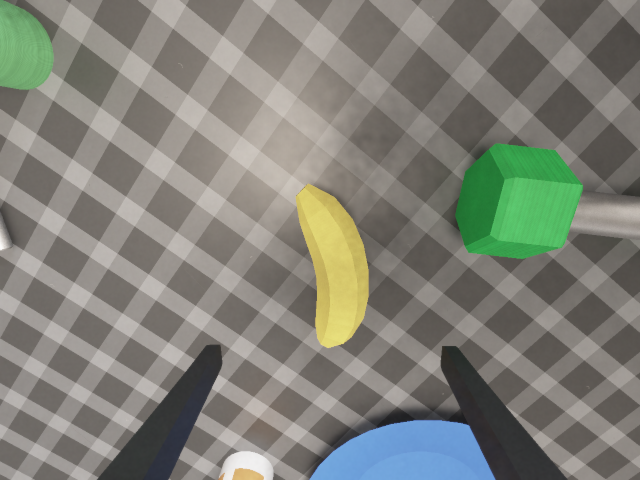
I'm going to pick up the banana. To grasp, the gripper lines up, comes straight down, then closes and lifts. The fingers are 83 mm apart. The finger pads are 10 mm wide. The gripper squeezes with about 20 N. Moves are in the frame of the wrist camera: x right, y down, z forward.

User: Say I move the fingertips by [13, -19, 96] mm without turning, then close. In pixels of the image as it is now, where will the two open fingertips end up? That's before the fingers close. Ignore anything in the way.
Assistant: [284, 276] and [408, 276]

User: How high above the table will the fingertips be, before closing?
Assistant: 9 mm

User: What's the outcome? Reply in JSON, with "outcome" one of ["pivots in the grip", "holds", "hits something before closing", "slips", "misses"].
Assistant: {"outcome": "holds"}
